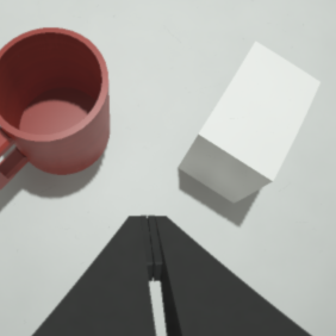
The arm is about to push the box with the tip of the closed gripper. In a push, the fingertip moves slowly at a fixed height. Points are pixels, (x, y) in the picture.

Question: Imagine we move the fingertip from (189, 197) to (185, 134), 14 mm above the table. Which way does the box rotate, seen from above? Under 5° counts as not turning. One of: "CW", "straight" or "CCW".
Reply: CW
